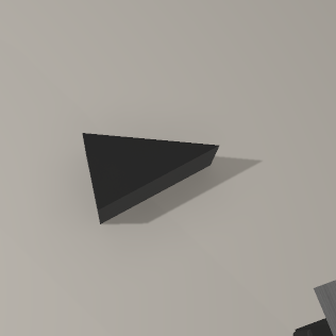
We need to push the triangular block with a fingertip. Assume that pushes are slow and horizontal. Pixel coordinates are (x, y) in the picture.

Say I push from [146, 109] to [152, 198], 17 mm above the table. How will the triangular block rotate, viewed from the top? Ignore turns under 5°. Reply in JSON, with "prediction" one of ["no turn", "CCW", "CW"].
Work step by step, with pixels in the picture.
In the picture, it goes mostly down.
The center of mass is at [132, 172].
The push's line passes right of the center of mass.
Pushing down, right of the center of mass, turns it clockwise.
Answer: {"prediction": "CW"}
